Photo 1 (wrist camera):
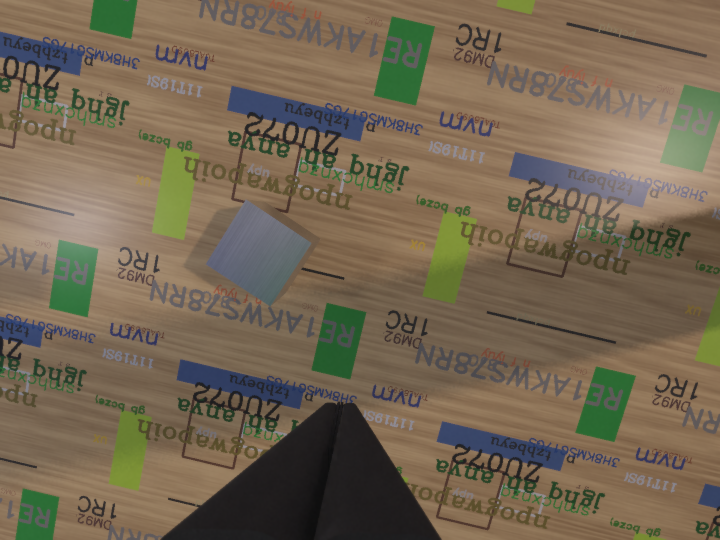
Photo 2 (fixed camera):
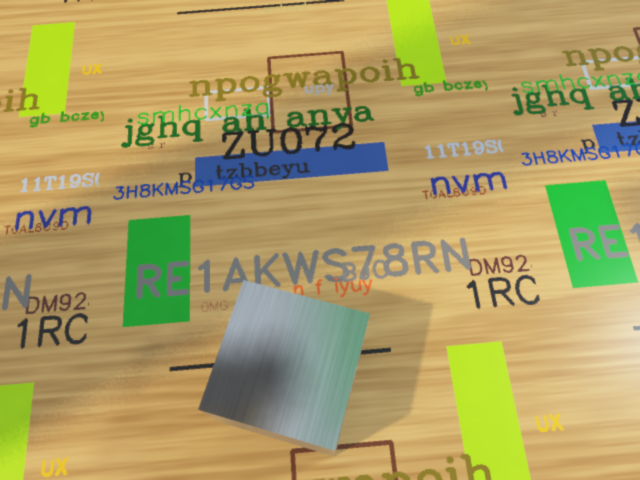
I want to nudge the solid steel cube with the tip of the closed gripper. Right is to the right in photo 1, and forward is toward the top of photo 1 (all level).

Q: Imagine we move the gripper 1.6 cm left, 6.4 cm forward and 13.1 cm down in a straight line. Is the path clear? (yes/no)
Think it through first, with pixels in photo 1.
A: Path of the gripper's tip: (340, 424) to (330, 213)
Height above the table: 16.5 cm to 3.3 cm
Nothing is in the way.
Answer: yes
